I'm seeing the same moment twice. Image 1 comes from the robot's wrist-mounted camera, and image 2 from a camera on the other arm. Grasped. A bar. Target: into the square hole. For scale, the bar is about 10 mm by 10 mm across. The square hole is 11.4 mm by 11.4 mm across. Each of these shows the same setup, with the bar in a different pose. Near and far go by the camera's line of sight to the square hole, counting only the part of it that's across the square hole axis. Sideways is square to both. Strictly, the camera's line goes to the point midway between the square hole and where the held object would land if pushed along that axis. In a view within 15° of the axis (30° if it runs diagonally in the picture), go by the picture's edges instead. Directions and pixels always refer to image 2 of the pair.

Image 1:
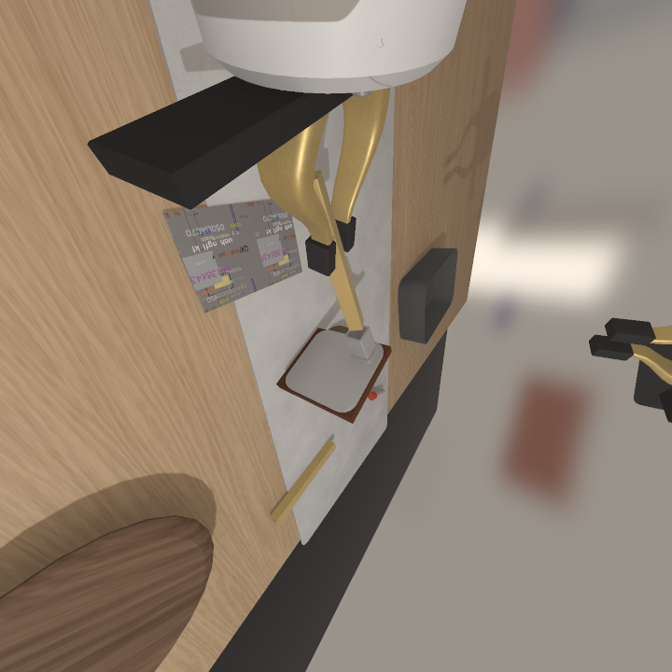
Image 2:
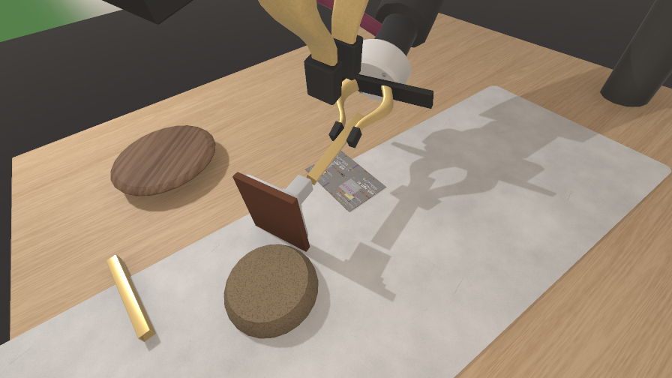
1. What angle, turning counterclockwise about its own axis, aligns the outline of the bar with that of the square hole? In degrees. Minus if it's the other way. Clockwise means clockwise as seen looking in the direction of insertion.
-24
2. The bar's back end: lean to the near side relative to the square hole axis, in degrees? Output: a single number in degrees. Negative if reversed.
3
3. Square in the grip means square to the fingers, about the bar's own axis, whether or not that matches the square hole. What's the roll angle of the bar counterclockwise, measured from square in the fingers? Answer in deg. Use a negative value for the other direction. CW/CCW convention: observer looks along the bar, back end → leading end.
24
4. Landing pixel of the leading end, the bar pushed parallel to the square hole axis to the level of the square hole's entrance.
(308, 183)
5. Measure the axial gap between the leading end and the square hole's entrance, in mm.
5 mm

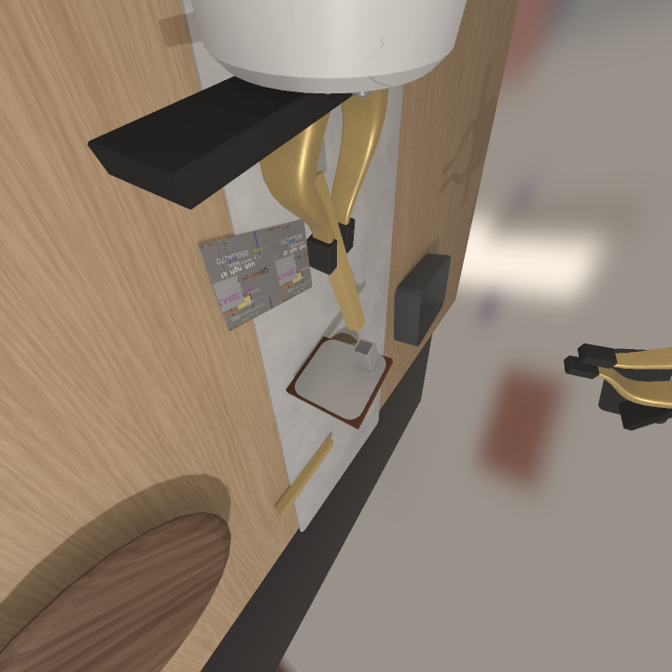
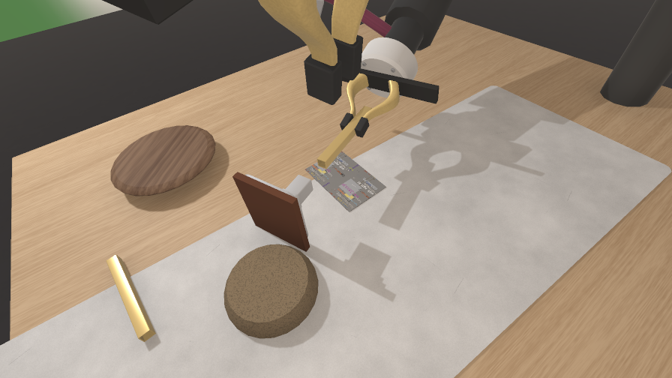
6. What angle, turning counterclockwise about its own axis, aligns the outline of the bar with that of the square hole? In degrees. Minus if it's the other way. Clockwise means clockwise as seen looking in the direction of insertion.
0
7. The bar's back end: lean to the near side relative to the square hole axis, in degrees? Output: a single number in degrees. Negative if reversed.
0
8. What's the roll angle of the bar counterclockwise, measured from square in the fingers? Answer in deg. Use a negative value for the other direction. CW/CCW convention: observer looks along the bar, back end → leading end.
0
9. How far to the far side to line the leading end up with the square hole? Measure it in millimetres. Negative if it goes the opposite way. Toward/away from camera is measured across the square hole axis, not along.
0
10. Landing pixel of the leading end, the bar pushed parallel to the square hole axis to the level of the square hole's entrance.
(305, 182)
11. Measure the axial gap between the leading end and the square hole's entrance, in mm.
27 mm

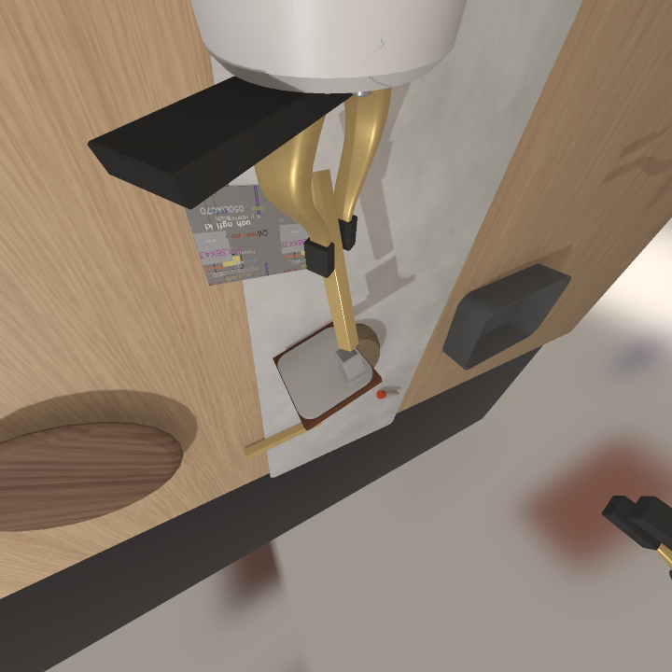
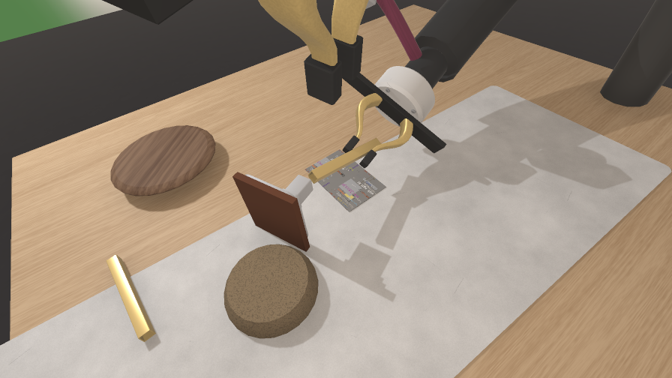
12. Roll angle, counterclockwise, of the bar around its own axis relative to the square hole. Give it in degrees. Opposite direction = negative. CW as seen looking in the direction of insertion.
30
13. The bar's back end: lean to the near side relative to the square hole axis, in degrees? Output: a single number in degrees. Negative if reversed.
-5
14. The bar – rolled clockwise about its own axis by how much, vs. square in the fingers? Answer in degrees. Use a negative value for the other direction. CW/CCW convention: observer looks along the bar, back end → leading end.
-1
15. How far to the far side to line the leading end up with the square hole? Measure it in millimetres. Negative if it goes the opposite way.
3
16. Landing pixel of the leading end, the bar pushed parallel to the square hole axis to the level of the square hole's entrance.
(308, 182)
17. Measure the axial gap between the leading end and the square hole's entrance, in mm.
7 mm

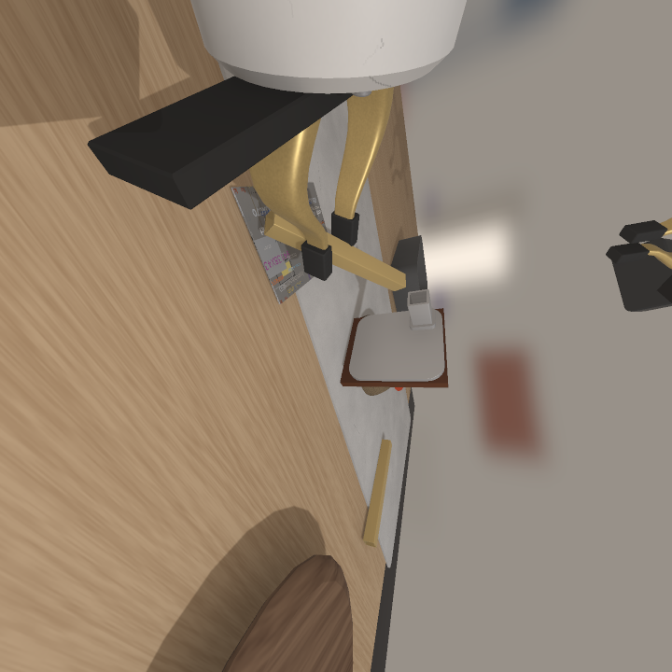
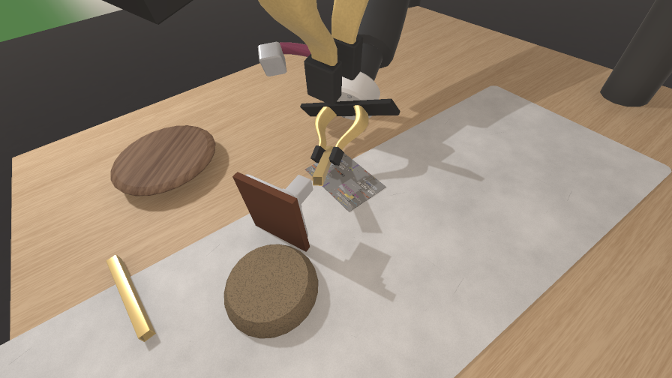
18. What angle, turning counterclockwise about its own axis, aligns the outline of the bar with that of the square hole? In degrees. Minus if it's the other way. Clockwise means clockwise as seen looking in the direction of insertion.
5
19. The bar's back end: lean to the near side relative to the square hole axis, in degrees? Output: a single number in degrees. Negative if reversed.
-34
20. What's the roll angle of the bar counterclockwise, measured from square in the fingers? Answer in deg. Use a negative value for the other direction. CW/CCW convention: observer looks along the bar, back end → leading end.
9
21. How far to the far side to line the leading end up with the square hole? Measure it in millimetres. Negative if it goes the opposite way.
-7
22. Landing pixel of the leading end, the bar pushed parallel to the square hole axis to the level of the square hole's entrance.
(309, 190)
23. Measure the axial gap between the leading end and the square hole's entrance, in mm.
14 mm
